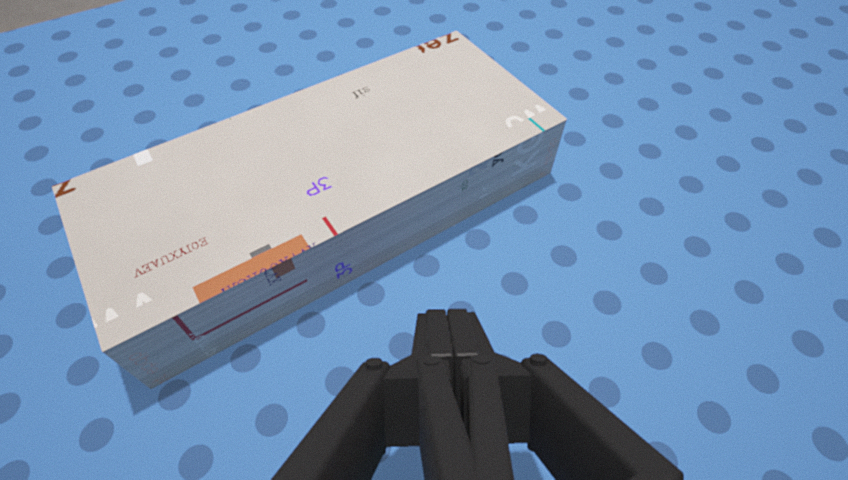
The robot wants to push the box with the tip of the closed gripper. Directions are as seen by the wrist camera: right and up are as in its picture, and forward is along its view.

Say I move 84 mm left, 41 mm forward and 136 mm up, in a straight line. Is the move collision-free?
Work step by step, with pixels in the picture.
Path of the gripper's tip: (446, 339) to (248, 6)
Height above the table: 12 mm to 58 mm
After 37 mm, a finger hits the box at (365, 224).
Answer: No
